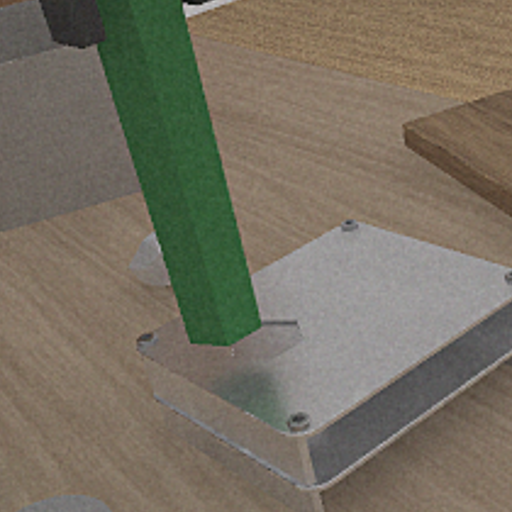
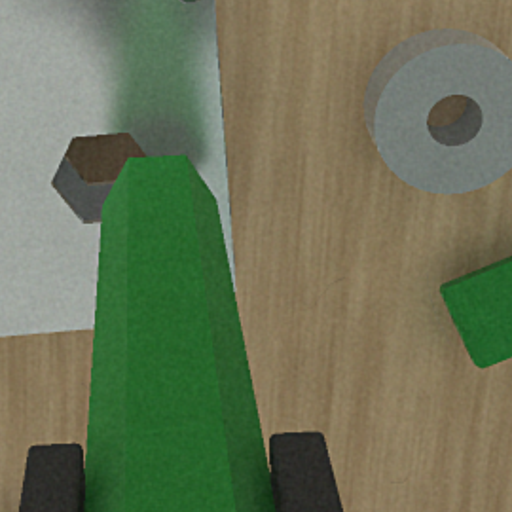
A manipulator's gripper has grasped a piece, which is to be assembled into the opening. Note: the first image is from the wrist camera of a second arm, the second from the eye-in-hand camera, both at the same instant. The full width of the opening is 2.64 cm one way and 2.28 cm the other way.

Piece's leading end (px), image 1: (225, 326)
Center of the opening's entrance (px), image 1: (266, 339)
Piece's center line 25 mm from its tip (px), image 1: (204, 254)
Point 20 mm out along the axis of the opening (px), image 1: (251, 284)
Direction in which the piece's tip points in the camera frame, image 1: [0.15, 0.73, 0.67]
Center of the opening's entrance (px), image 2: (105, 178)
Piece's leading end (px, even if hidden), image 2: (159, 200)
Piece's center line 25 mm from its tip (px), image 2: (162, 254)
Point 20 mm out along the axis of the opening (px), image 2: (102, 220)
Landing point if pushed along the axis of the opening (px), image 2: (158, 178)
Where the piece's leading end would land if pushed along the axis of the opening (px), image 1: (234, 356)

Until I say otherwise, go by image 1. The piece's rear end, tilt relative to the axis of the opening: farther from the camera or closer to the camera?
Closer

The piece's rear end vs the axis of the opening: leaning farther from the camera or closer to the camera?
Closer

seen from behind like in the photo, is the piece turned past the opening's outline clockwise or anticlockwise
clockwise

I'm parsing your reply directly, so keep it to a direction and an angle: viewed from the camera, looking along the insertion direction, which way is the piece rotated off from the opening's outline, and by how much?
clockwise 3°

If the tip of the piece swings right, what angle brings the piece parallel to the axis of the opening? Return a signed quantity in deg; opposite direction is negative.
1

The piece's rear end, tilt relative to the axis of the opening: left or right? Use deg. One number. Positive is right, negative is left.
1

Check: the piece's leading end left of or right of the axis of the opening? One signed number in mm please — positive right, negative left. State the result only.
-11

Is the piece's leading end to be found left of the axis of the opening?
Yes

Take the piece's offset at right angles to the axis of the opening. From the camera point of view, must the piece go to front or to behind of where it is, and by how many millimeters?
To behind, 5 mm

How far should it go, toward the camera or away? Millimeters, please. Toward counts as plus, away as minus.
-5 mm

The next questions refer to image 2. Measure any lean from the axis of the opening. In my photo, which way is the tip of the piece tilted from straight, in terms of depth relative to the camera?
Away from the camera

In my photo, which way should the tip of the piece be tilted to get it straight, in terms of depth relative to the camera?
Toward the camera

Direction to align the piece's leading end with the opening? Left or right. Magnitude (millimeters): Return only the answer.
13 mm left

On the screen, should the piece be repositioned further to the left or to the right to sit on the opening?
It should be repositioned further to the left.
